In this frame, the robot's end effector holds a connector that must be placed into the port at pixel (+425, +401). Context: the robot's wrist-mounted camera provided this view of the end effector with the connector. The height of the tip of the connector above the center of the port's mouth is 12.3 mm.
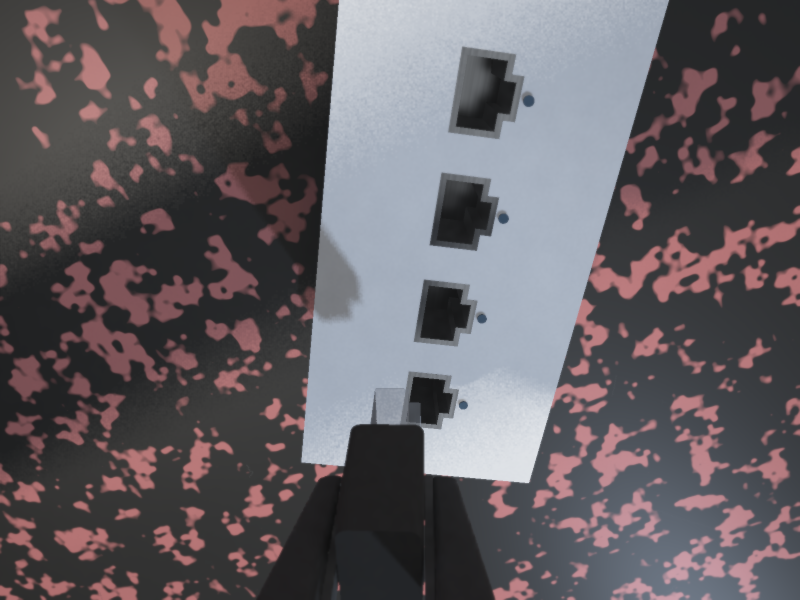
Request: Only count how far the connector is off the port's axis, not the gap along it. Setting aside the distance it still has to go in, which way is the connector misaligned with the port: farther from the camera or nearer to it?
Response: Nearer
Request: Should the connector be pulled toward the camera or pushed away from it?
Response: pushed
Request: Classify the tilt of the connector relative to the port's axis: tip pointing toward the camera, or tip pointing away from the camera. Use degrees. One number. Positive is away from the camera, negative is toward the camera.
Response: -1
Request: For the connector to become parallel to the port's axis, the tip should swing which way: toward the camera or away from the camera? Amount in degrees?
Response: 1° away
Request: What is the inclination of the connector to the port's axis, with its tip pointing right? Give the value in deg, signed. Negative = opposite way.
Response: 3
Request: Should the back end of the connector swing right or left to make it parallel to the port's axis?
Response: Right
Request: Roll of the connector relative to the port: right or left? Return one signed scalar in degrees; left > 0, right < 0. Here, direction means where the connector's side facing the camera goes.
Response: 9
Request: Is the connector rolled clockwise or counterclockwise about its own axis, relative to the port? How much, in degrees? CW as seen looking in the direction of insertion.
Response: 9° counterclockwise
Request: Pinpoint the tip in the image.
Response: (392, 412)
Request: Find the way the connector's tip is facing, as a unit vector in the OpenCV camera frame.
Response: [0.04, -0.44, 0.90]
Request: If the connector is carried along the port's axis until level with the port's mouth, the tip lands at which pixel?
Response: (392, 378)
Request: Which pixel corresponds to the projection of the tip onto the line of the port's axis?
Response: (428, 436)
